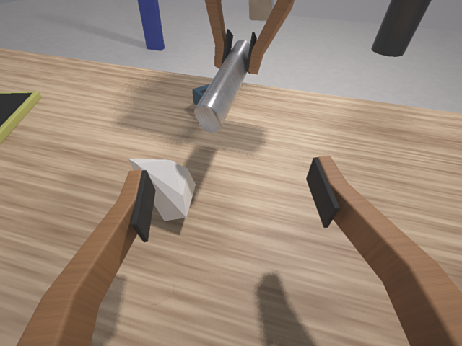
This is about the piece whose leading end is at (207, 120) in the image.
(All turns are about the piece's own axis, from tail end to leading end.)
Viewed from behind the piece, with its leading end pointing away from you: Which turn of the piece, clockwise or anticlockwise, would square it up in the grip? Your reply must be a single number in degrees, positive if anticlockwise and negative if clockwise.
23

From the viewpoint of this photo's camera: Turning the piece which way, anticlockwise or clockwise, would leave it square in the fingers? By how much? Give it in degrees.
clockwise, 23°

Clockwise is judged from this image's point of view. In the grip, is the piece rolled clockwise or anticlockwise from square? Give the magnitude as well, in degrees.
anticlockwise, 23°
